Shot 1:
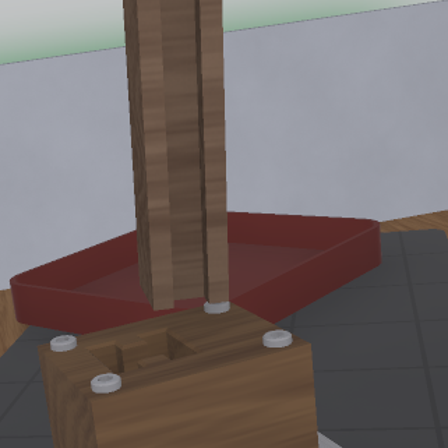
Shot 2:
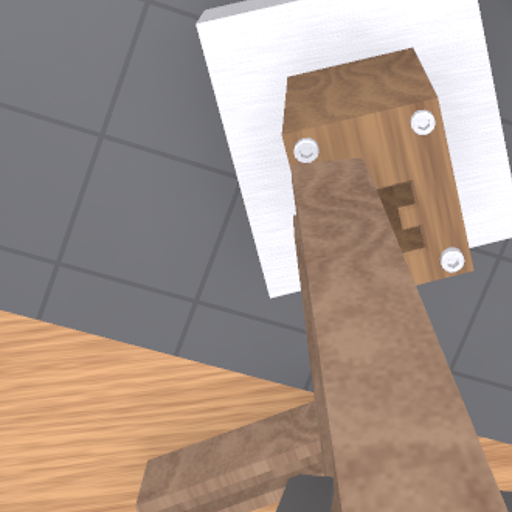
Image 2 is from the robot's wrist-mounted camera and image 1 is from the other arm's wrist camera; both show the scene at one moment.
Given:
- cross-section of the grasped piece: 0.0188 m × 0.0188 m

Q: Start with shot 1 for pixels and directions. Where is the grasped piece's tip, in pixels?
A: [183, 292]
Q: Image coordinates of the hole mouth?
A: [142, 349]
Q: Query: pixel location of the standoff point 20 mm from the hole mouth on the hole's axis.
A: [131, 269]
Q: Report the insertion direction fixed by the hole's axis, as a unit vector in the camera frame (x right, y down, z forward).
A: [0.13, 0.95, 0.30]
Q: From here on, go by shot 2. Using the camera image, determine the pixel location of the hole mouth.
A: [382, 225]
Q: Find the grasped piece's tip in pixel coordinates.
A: [328, 195]
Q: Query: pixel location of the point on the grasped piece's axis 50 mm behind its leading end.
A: [358, 316]
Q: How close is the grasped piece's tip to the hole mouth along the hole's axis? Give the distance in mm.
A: 7.7 mm
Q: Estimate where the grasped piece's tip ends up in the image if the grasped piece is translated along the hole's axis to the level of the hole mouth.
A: [328, 180]
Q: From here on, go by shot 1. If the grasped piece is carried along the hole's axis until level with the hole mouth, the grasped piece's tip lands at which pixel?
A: [186, 321]
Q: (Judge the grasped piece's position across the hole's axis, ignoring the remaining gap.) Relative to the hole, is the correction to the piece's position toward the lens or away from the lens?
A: Toward the lens
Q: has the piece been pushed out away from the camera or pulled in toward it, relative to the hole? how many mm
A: pushed out away from the camera, 16.7 mm
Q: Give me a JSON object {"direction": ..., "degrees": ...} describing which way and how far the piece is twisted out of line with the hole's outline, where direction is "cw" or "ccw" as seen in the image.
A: {"direction": "cw", "degrees": 11}
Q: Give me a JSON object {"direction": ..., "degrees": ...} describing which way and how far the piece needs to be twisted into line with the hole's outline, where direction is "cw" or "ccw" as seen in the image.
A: {"direction": "ccw", "degrees": 11}
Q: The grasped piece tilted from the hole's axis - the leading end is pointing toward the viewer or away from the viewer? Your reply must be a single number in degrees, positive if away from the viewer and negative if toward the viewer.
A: 5
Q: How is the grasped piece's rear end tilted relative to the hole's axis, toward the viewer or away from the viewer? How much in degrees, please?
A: toward, 5 degrees
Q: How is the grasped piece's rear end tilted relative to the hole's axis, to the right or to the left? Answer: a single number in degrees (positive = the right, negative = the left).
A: 4
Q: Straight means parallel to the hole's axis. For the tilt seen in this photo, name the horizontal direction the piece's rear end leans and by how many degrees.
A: Right, 4°
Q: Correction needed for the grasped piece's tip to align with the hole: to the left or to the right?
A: left
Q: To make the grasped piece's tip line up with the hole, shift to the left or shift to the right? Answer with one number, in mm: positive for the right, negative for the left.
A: -11.6
